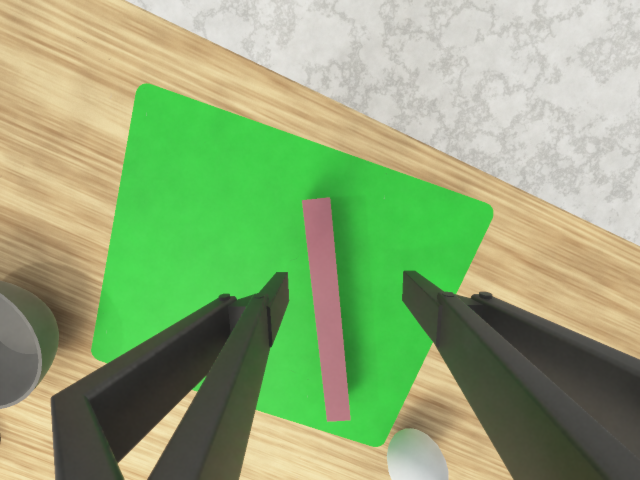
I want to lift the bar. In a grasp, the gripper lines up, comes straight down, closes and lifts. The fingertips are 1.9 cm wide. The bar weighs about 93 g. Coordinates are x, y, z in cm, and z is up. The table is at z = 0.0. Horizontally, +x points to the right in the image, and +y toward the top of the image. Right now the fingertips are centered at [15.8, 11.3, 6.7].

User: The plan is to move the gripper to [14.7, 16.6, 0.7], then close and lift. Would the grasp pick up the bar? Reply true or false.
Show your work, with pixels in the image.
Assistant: Open fingertips: [285, 196] and [369, 195]
Their height above the table: 0.7 cm
Way in: clear.
The fingers overlap it by 1.8 cm from their tips.
Width at the pads: 2.0 cm
Once gripped, the pads press on it head-on.
Weight: about 93 g
Center of mass: [328, 312], 9.5 cm horizontally from the middle of where it's gripped
The pads can hold that.
Answer: true

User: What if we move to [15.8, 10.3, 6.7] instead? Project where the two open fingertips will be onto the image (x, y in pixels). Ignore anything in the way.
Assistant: [289, 302] and [401, 301]

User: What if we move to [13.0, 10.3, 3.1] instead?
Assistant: [260, 282] and [349, 281]

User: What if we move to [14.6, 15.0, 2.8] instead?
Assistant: [279, 219] and [372, 218]

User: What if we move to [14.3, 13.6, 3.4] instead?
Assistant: [274, 238] and [368, 237]

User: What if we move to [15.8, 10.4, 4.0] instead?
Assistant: [294, 284] and [390, 283]

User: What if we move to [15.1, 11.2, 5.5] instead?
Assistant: [281, 281] and [385, 280]

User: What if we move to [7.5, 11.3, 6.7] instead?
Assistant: [154, 285] and [264, 284]
